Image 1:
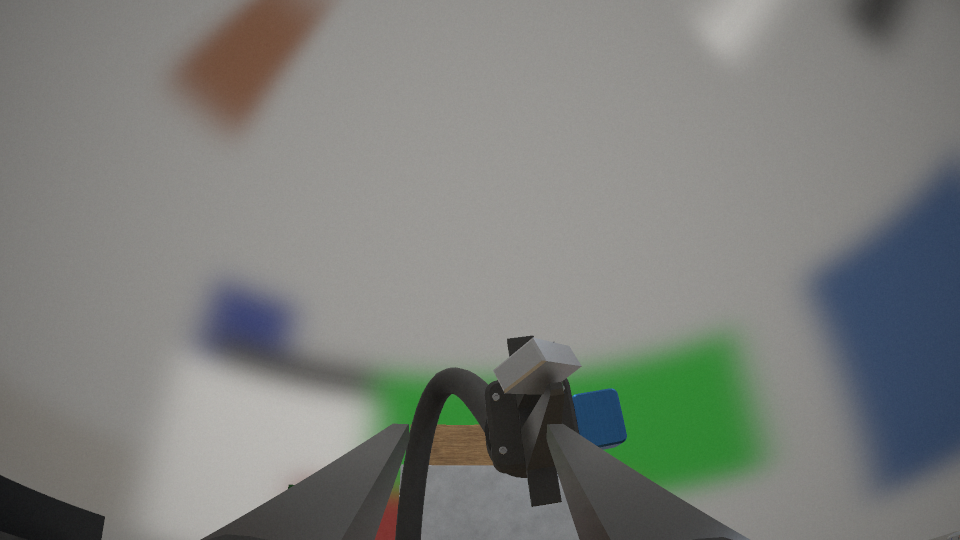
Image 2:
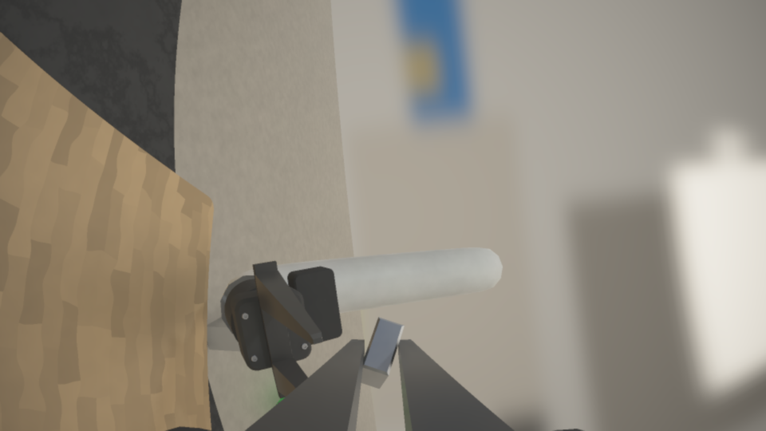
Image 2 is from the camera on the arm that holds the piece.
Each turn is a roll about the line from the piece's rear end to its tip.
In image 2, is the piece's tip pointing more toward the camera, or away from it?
Away
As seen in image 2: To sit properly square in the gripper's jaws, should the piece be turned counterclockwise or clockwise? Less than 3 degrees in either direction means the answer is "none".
Counterclockwise
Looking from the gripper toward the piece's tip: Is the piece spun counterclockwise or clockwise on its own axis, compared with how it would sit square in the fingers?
Clockwise
